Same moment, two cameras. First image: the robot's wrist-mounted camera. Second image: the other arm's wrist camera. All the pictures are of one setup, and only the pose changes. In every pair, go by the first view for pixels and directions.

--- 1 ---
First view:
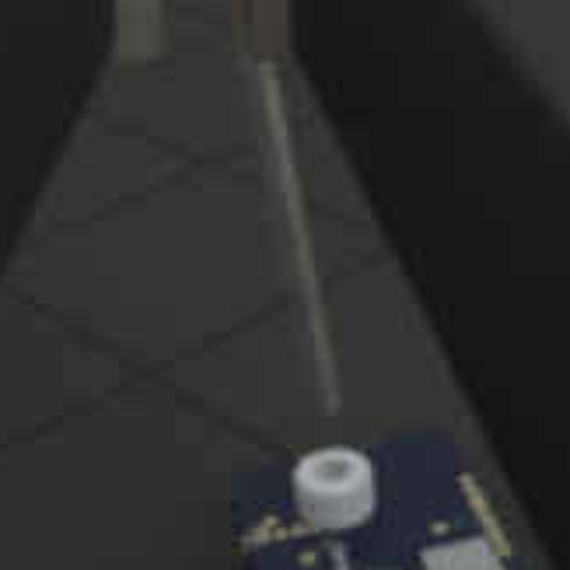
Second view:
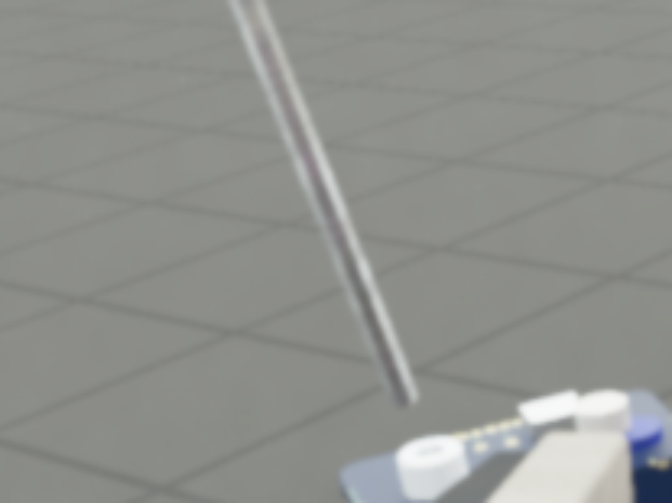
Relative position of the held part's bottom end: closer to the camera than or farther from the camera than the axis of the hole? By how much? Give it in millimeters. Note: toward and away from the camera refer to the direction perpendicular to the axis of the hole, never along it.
1.4 mm farther
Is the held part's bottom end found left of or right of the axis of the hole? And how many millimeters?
0.3 mm right
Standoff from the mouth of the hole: 6.4 mm

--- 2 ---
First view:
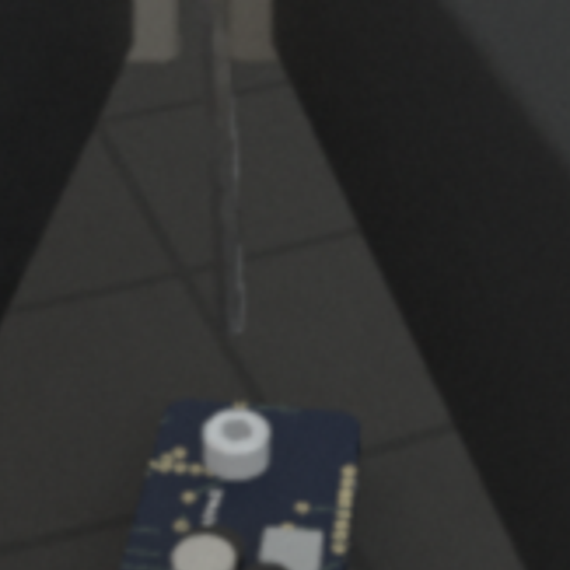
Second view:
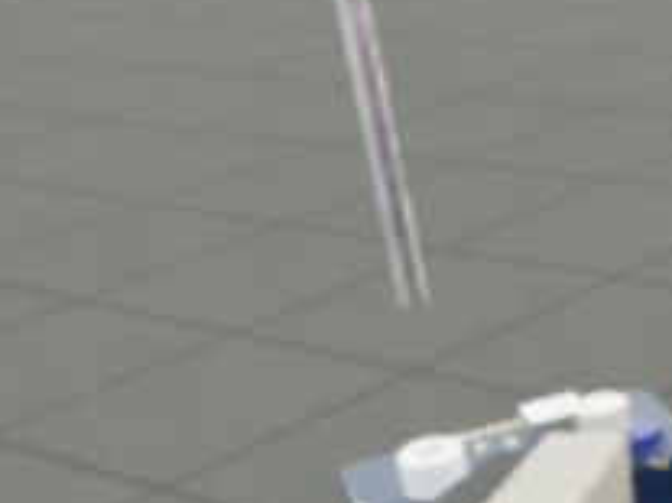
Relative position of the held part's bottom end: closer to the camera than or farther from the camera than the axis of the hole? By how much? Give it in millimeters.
2.1 mm closer
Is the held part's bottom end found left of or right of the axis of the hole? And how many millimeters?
0.5 mm left
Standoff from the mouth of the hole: 17.7 mm

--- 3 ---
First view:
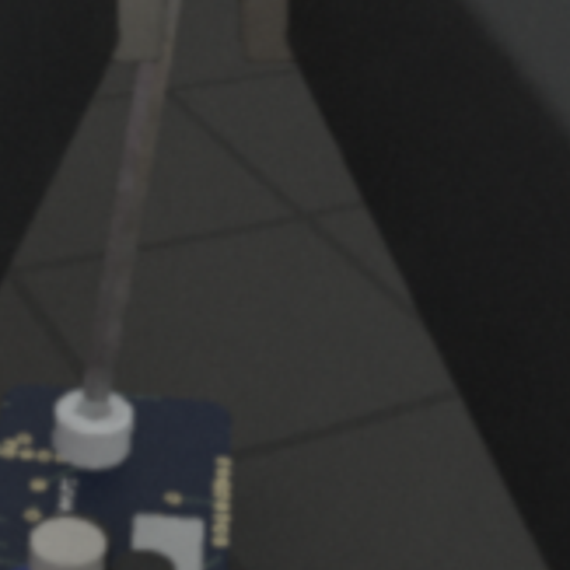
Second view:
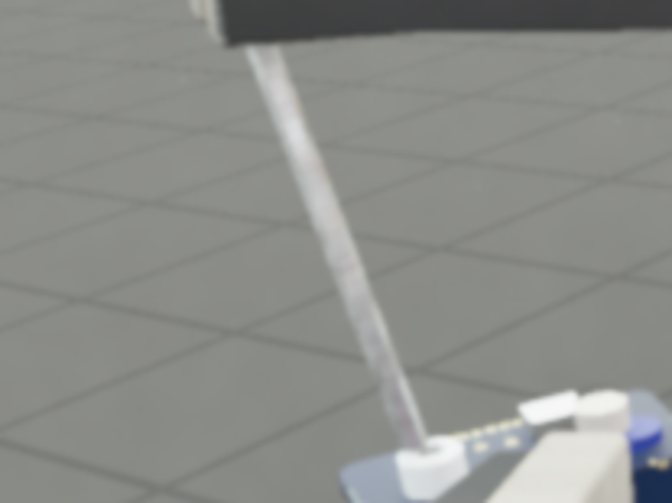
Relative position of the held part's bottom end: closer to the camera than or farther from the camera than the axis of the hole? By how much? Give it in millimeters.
1.3 mm farther
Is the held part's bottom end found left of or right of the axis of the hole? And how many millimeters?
0.1 mm right
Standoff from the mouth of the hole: 0.6 mm

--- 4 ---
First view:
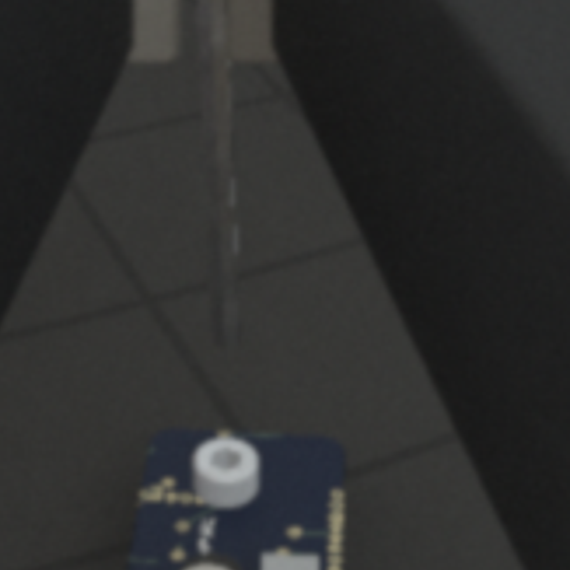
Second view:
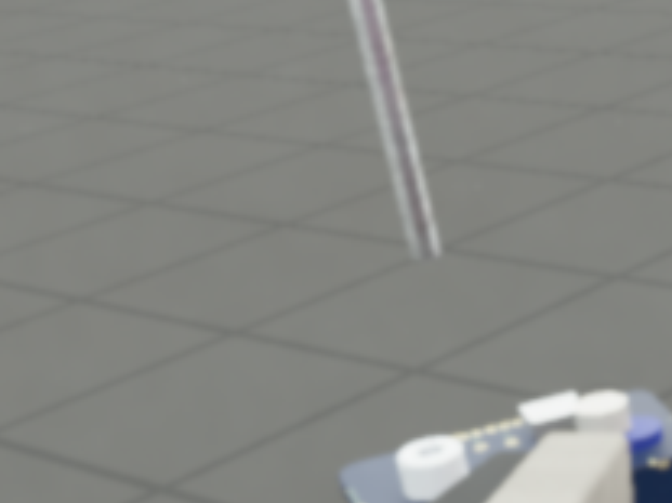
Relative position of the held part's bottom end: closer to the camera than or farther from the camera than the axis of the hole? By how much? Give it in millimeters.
4.6 mm closer
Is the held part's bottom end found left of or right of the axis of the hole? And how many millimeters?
0.1 mm left
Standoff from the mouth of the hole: 22.8 mm

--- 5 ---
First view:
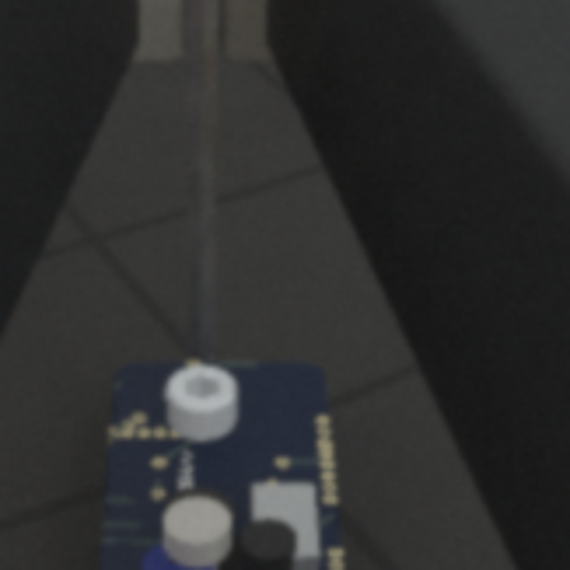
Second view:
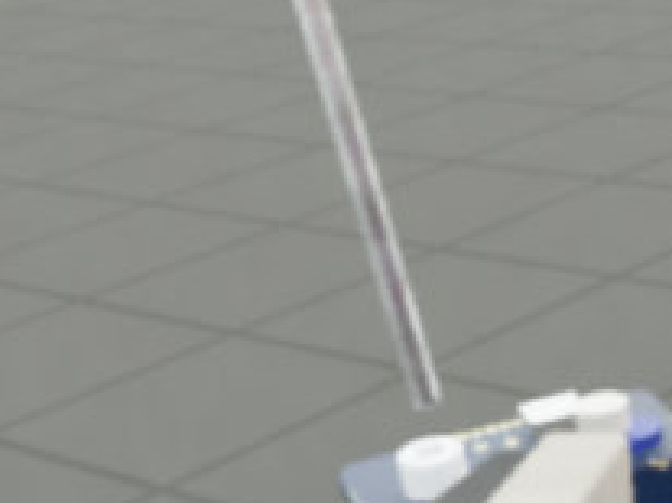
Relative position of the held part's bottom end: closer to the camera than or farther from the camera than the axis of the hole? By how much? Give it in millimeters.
1.1 mm closer
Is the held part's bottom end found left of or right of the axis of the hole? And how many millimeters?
0.0 mm
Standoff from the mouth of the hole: 5.6 mm
